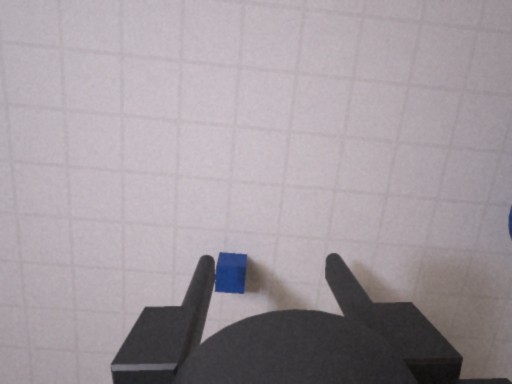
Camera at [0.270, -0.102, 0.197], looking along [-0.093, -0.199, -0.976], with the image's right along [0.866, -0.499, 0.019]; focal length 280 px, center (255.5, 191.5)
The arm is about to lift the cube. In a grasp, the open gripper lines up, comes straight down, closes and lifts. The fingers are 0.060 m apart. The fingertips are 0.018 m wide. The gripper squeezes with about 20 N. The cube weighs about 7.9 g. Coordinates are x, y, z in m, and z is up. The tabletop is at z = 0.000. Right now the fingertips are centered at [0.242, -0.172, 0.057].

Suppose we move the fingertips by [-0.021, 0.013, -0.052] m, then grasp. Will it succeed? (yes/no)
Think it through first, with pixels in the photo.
Open fingertips: [189, 233] and [272, 232]
Their height above the table: 0.005 m
Way in: clear.
Between the pads: nothing. They close 0.008 m to the side of it.
Answer: no

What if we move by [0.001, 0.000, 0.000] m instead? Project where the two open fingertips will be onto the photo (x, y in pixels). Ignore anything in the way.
[217, 267] and [327, 266]

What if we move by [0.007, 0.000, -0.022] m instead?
[229, 246] and [325, 244]
